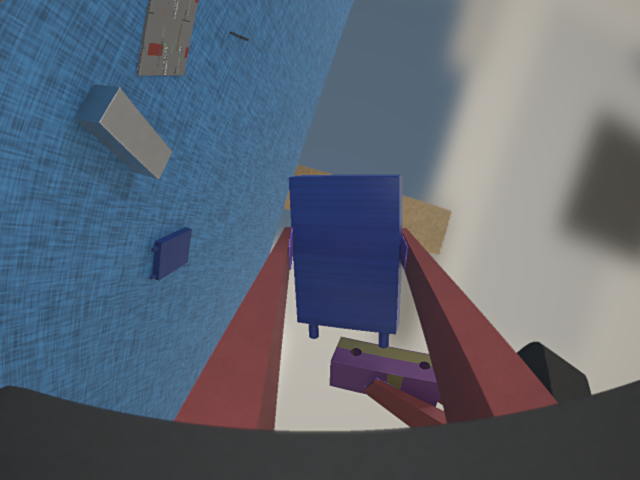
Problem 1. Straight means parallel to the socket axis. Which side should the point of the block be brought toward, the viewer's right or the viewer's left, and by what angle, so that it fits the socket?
The viewer's left, 5.3°

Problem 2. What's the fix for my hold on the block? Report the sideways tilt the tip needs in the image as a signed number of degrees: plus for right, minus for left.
-5.3°

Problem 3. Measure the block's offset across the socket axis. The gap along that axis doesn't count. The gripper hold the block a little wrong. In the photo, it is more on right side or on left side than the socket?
Left side

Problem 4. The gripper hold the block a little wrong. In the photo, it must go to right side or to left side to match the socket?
Right side

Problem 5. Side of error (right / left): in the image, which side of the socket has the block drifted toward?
Left

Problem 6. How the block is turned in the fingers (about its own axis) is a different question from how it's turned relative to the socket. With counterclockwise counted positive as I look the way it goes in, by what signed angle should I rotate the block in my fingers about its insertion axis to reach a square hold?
20.3°

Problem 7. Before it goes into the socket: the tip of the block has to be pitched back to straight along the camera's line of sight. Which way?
Away from the lens

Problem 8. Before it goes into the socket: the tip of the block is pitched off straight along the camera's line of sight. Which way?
Toward the lens

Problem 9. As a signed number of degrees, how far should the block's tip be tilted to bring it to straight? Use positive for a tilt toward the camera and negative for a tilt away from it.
-13.7°
